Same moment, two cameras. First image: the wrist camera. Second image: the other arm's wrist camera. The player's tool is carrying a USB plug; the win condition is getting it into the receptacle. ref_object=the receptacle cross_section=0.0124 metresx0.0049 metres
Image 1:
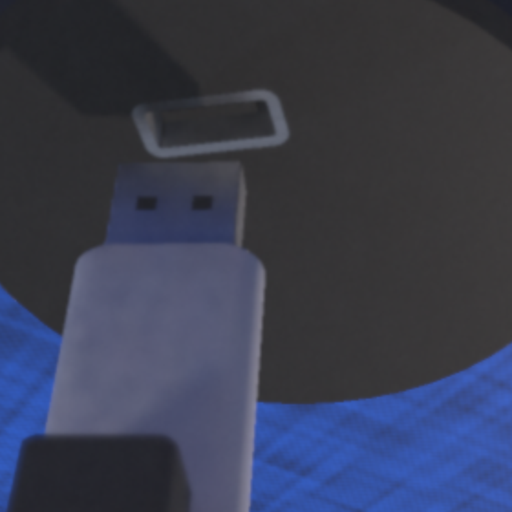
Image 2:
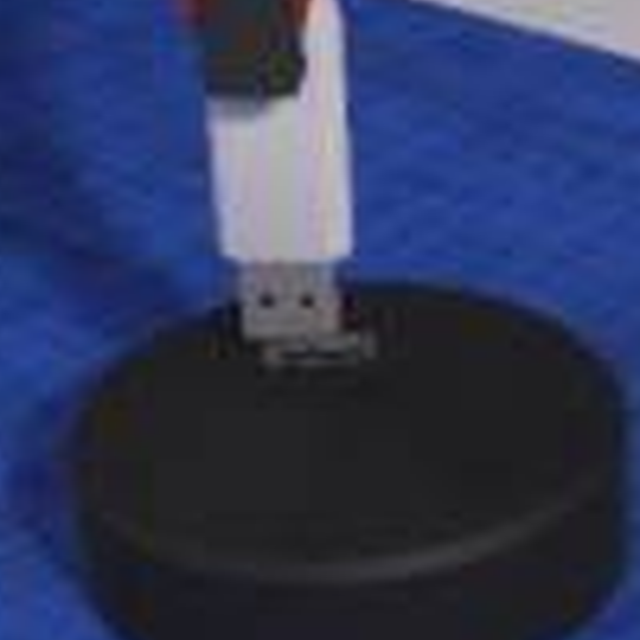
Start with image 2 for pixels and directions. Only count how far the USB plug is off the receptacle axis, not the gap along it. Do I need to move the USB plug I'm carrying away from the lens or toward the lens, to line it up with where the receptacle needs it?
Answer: I need to move it away from the lens.

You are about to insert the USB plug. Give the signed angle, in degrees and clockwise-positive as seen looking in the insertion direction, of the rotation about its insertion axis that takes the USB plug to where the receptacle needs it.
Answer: -8°

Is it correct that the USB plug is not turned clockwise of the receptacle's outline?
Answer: No
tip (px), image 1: [183, 177]
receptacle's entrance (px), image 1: [211, 124]
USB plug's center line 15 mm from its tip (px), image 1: [168, 294]
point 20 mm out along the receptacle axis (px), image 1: [190, 278]
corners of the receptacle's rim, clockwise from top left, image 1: [143, 112], [266, 98], [277, 135], [158, 148]
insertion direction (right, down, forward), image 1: [0.00, -0.80, 0.59]
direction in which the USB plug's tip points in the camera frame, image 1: [-0.02, -0.80, 0.59]
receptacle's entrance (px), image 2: [317, 350]
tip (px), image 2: [292, 330]
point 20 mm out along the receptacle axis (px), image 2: [306, 214]
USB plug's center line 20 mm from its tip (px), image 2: [282, 192]
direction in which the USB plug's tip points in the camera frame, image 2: [0.04, 0.89, 0.45]
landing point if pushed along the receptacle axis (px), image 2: [295, 360]
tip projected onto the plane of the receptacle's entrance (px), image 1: [188, 144]

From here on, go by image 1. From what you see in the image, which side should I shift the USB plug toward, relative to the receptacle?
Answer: The right

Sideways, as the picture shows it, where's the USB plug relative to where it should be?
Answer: Too far left
